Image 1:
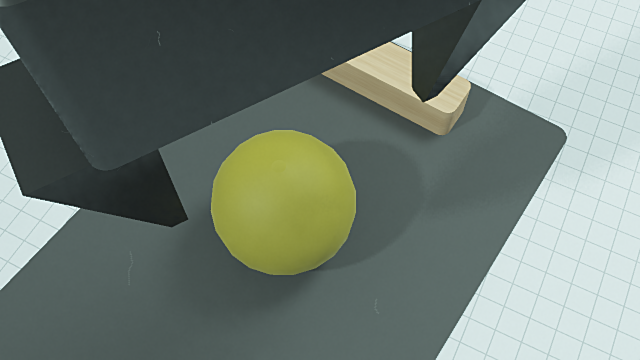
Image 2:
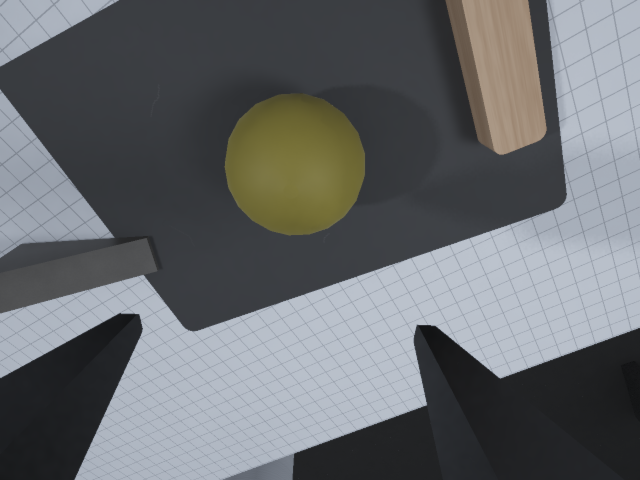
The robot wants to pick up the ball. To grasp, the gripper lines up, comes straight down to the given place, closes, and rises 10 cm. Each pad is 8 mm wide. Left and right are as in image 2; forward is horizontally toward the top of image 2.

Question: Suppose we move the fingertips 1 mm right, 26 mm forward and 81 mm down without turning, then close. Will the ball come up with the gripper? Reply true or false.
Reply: true
